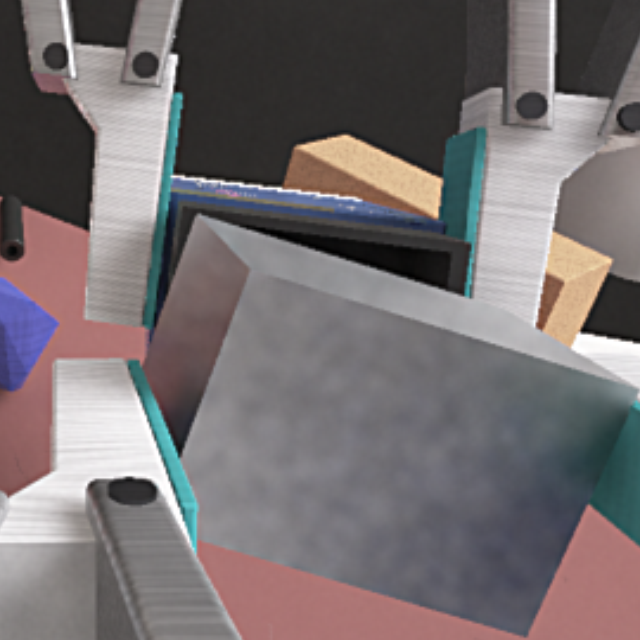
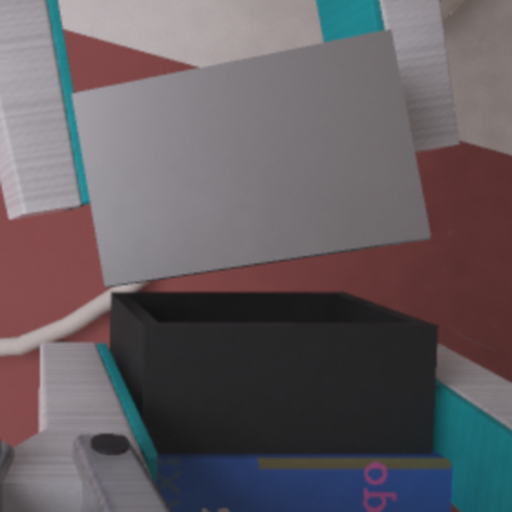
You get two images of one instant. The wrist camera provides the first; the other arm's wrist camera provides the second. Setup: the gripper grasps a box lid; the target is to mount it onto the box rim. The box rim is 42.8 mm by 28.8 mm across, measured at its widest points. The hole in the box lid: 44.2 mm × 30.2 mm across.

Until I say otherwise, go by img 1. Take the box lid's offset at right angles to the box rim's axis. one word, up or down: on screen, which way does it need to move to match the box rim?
up

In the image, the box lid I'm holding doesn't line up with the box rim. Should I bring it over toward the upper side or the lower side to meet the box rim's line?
upper

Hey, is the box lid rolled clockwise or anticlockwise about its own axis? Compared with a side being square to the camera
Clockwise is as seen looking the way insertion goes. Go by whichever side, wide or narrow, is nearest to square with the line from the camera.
anticlockwise

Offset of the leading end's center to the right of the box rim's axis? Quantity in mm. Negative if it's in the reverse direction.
-1.1

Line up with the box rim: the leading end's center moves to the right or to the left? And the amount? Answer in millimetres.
right, 1.1 mm

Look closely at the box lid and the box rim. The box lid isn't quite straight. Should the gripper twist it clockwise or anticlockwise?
anticlockwise

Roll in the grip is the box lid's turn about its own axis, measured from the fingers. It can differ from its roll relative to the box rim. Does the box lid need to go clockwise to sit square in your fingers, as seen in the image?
No

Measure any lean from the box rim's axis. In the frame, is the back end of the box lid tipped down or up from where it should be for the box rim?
down

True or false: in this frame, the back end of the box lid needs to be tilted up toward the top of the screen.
True

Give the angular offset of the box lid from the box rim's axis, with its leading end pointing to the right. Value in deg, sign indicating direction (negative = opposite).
-9

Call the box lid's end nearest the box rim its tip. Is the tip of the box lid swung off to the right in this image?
No.

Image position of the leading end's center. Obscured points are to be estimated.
(310,365)

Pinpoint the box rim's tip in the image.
(310,316)

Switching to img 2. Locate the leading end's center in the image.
(246,260)

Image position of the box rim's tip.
(255,306)

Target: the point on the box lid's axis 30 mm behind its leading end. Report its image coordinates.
(215,88)

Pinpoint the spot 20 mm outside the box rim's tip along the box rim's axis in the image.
(258,185)

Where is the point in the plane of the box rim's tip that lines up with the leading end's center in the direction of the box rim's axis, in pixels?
(245,300)

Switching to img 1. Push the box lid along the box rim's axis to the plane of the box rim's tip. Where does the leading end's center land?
(302,355)

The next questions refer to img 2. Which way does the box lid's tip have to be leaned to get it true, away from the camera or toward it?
Away

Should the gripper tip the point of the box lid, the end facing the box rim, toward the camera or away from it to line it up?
Away from it
